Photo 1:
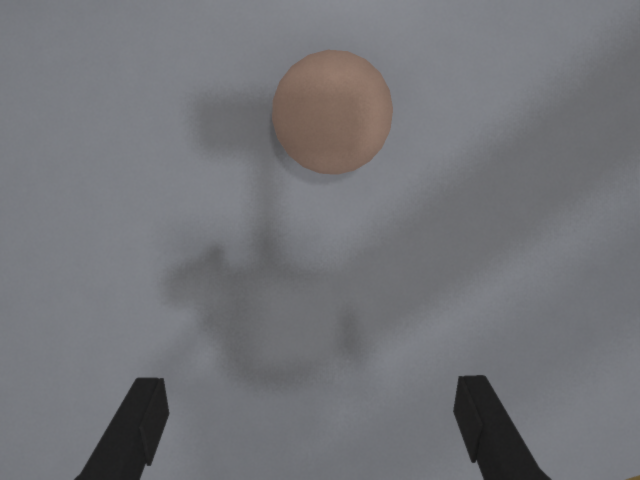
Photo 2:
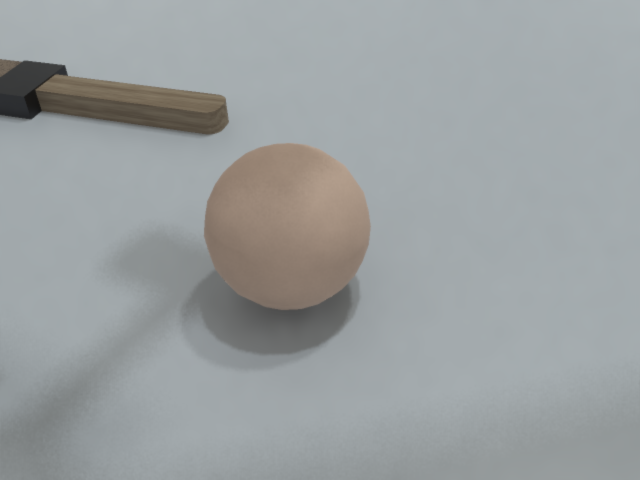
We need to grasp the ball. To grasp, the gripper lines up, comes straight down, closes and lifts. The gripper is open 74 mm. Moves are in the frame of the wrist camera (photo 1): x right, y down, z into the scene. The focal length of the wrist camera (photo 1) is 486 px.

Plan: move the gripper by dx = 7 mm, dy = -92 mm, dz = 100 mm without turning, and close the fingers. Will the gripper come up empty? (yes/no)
no
